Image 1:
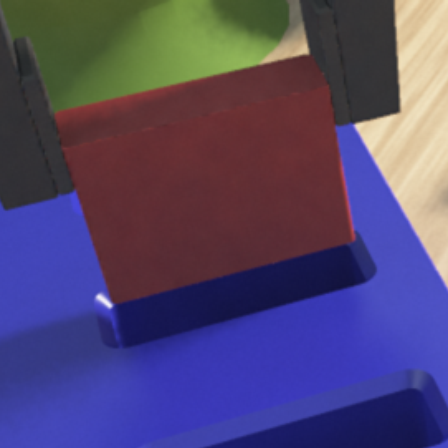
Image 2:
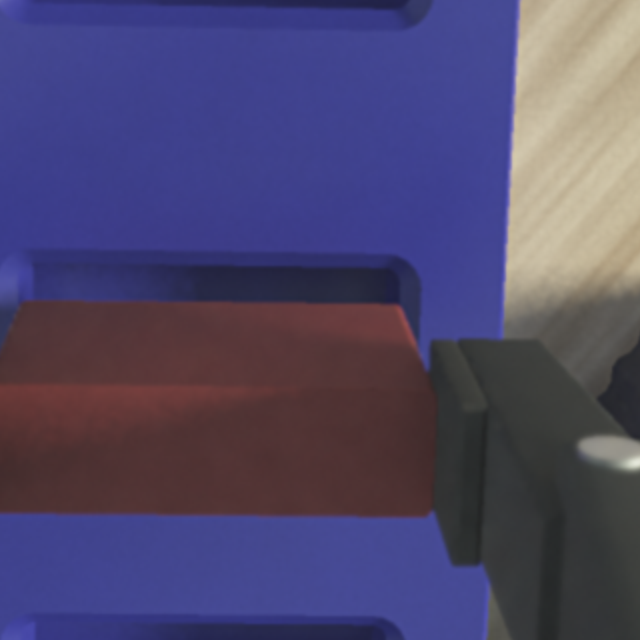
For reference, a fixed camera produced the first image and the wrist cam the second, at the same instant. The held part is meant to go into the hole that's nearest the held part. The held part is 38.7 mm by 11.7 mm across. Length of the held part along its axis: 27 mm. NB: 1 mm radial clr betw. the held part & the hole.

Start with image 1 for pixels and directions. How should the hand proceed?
It's lined up and straight, so slide it straight in.
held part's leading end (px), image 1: [229, 253]
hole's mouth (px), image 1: [235, 285]
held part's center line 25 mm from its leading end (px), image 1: [194, 111]
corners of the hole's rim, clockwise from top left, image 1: [104, 295], [345, 232], [367, 275], [115, 343]
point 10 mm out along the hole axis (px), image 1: [222, 233]
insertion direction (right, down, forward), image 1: [0.08, 0.75, 0.65]
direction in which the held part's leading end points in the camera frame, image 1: [0.08, 0.76, 0.65]
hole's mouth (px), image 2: [208, 332]
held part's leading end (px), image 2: [210, 357]
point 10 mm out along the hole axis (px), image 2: [208, 360]
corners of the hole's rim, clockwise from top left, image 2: [14, 266], [403, 272], [398, 396], [16, 391]
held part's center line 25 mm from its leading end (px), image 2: [209, 443]
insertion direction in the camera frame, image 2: [-0.02, -0.20, 0.98]
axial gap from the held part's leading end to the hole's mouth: 6.6 mm
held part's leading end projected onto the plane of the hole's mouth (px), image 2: [210, 338]
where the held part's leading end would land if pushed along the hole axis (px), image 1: [237, 287]
